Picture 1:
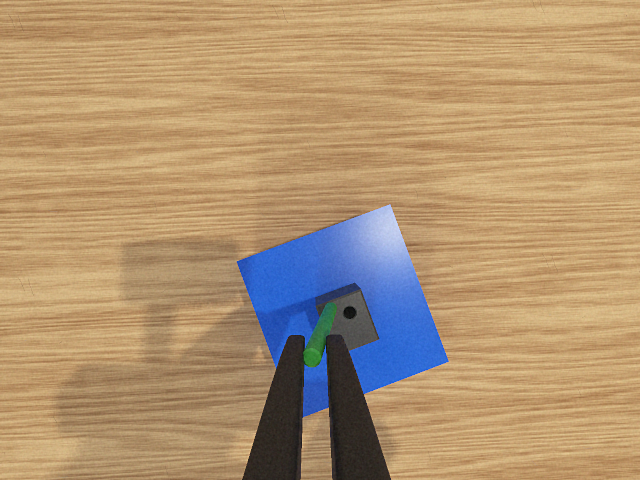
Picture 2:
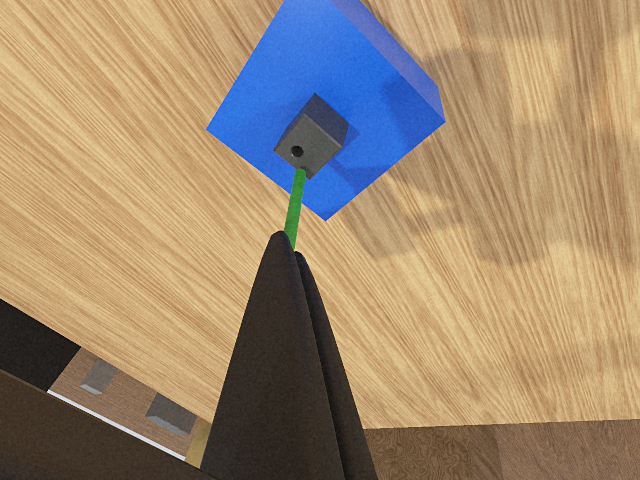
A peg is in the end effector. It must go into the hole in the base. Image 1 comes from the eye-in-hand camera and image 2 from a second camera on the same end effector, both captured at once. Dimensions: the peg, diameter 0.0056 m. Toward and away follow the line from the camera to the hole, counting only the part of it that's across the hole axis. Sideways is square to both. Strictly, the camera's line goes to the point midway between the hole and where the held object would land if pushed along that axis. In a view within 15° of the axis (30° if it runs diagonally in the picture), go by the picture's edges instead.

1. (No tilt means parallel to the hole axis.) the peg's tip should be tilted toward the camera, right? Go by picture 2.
no

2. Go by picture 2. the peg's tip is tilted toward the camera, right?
yes
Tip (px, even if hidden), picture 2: (300, 172)
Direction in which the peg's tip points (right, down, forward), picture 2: [0.07, -0.75, 0.66]
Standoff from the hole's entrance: 2.9 mm

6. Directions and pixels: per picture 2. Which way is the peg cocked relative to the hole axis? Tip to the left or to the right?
Left
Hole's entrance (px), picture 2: (297, 151)
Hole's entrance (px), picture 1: (349, 312)
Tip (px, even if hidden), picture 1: (331, 307)

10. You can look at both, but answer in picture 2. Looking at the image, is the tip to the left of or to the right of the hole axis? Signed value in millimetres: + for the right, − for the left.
5.5
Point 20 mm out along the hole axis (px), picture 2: (286, 174)
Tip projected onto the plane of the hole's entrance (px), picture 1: (330, 306)

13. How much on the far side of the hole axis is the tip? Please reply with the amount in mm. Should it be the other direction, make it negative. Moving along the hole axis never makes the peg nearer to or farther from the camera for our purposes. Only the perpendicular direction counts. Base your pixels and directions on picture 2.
7.6

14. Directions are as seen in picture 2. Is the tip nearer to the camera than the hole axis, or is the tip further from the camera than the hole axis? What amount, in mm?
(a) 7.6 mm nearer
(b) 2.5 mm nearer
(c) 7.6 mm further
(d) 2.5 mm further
c
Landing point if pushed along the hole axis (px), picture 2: (301, 169)
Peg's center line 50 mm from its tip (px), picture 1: (316, 345)
